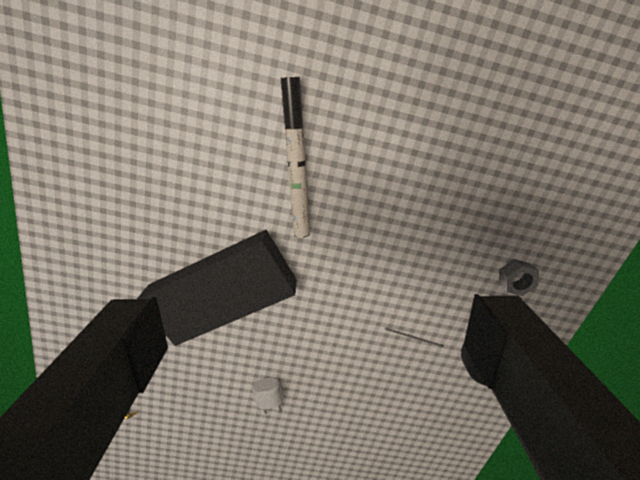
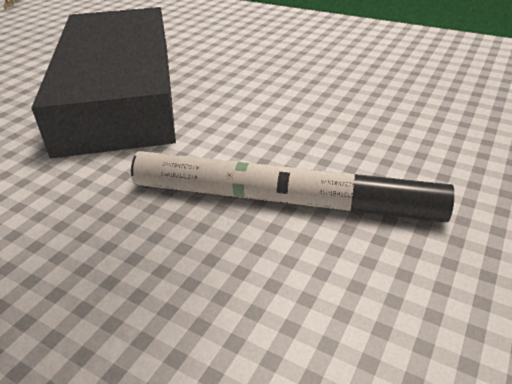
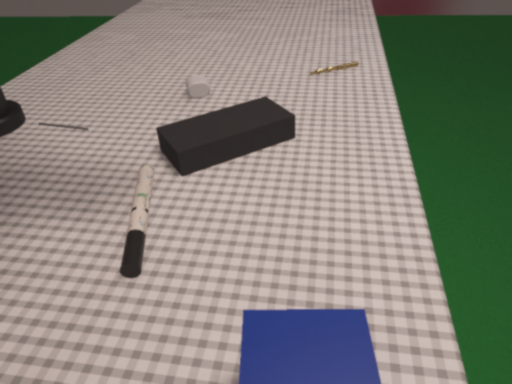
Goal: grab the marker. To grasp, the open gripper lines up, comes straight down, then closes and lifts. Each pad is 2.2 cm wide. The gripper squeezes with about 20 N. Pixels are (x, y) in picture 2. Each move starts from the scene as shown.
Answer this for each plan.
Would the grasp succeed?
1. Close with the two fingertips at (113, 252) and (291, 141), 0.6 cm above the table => Yes
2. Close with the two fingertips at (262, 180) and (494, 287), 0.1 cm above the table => No
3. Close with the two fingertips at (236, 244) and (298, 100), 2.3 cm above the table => No
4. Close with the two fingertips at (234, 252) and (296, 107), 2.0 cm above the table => No
